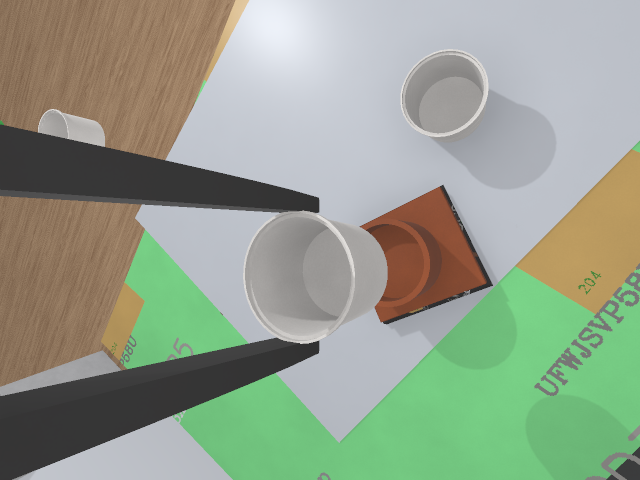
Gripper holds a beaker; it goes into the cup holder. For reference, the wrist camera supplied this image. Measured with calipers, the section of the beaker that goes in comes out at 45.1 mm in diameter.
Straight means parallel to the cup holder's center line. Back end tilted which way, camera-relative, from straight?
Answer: Away from the camera.
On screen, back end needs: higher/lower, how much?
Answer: Lower, 2°
